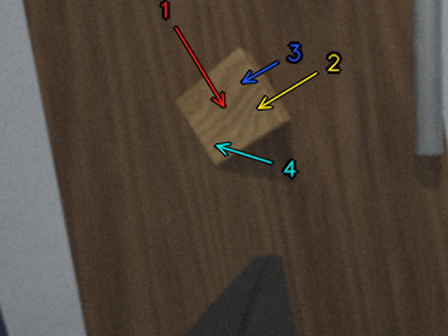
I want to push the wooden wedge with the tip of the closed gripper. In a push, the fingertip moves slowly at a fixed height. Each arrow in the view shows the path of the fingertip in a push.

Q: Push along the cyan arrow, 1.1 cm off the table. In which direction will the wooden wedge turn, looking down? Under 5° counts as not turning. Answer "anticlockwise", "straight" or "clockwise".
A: clockwise
